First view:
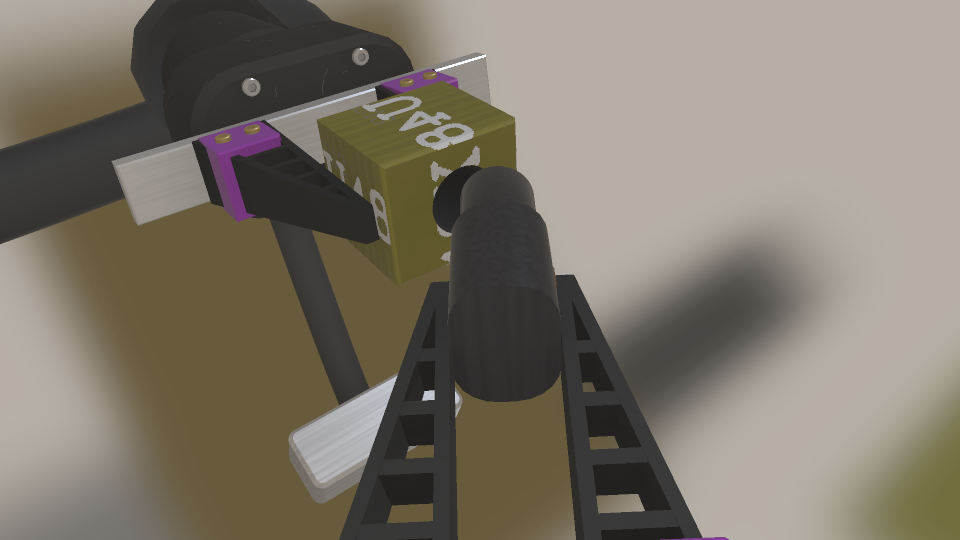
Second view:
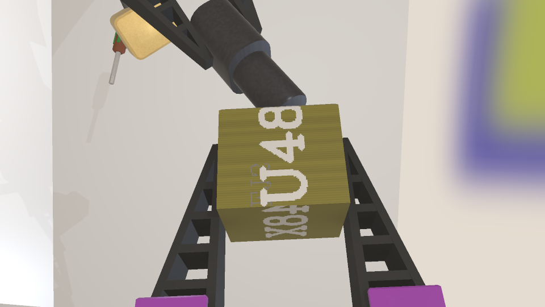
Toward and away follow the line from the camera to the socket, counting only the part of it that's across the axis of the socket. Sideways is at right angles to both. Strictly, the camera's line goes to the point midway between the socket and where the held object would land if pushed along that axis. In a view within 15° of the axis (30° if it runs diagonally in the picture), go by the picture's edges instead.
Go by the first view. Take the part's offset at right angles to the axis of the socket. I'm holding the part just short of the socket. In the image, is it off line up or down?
up
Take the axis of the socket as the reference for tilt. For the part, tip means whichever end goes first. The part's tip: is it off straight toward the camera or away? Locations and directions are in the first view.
Away, by 25°.
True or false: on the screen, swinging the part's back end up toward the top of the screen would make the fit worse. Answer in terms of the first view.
False
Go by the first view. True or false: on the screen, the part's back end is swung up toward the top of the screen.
False
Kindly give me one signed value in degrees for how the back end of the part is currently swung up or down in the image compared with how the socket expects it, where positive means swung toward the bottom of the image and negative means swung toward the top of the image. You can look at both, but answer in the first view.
+24°
